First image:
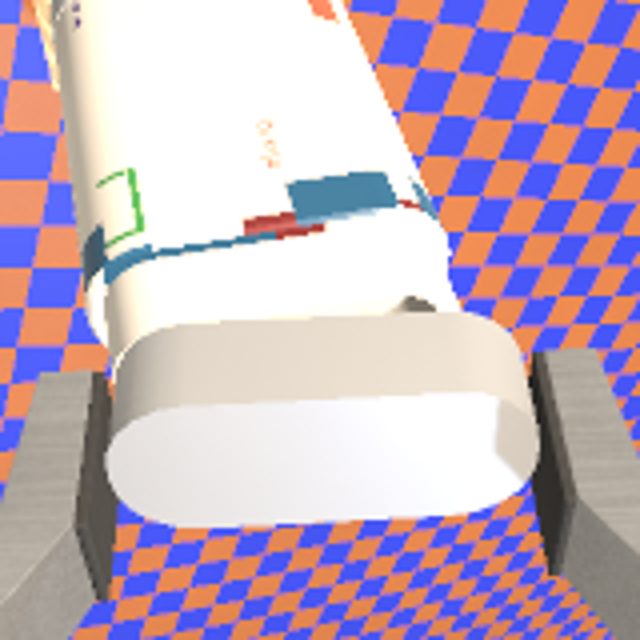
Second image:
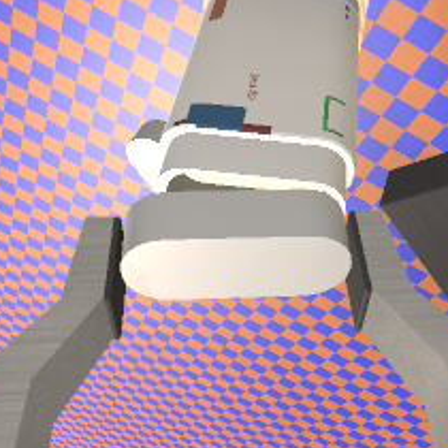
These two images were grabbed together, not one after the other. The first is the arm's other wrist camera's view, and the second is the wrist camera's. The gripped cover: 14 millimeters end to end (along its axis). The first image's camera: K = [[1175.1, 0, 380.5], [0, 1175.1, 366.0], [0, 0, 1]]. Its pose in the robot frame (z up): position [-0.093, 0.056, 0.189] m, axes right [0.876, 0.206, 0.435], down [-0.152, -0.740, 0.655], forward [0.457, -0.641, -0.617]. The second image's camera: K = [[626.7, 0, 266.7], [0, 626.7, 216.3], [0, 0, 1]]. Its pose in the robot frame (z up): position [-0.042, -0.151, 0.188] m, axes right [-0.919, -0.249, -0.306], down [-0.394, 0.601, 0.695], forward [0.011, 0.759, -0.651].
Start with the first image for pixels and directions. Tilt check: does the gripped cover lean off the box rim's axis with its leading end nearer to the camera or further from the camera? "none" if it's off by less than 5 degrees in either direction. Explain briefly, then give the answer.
Leading end at (321, 379)
10 mm back along its center line: (324, 441)
If it were straight, that would be at (339, 440)
The difference has a component of 2.8 px nearer to the camera
At about 5.39 px/mm, that's 2.8 / 5.39 = 0.5 mm
Its rear end leans asin(0.5 / 10) = 3° that way, so its leading end points further from the camera
Answer: none
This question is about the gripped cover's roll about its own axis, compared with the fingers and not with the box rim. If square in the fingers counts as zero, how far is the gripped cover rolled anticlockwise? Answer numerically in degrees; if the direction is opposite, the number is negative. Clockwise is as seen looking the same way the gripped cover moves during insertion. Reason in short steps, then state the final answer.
Across its leading end, its midline runs from (119, 389) to (520, 370)
Square in the fingers, that would run from (119, 389) to (520, 370)
So it's rolled about 0°
Answer: 0
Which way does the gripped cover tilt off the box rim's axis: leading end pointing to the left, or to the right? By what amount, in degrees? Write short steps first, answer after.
Leading end at (321, 379)
10 mm back along its center line: (324, 441)
If it were straight, that would be at (339, 440)
The difference has a component of 14.7 px to the left
At about 8.56 px/mm, that's 14.7 / 8.56 = 1.7 mm
Its rear end leans asin(1.7 / 10) = 10° that way, so its leading end points to the right
Answer: 10 degrees right
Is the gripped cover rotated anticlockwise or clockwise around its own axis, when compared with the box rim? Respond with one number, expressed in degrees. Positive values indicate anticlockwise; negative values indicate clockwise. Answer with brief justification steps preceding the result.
Across its leading end, its midline runs from (119, 389) to (520, 370)
Matched to the box rim, that would run from (119, 389) to (520, 370)
So it's rolled about 0°
Answer: 0
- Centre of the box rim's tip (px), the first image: (292, 356)
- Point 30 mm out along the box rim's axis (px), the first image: (346, 547)
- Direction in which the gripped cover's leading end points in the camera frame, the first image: [-0.07, -0.71, 0.70]
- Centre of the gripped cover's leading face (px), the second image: (235, 221)
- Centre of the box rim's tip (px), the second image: (249, 201)
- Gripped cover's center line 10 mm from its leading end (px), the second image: (237, 256)
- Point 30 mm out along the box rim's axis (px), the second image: (230, 308)
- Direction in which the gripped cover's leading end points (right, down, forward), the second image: [-0.07, -0.75, 0.65]
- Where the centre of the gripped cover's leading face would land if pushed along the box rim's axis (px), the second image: (239, 203)
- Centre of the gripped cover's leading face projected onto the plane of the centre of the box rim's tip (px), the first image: (311, 347)
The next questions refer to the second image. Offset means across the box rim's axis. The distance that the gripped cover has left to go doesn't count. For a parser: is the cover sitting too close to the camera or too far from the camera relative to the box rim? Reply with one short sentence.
It is too far from the camera.
